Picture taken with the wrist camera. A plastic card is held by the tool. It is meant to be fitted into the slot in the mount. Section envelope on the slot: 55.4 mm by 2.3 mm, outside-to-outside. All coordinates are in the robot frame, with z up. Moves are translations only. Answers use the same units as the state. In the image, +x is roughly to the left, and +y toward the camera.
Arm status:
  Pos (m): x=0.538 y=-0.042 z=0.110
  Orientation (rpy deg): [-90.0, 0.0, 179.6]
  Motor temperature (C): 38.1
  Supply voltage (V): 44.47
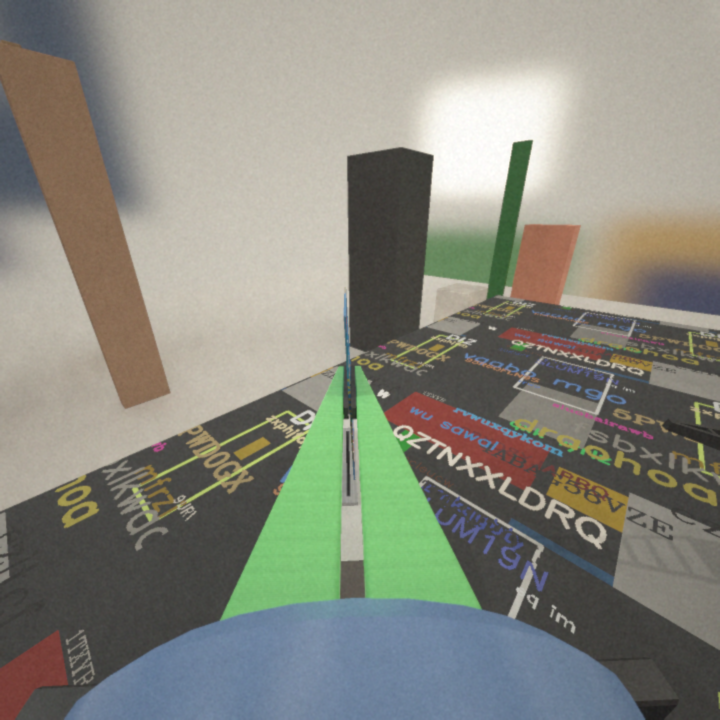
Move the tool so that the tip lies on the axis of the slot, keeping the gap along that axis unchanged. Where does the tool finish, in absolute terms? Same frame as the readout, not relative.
x=0.541 y=-0.045 z=0.110

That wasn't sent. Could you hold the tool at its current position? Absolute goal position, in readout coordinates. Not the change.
x=0.538 y=-0.042 z=0.110
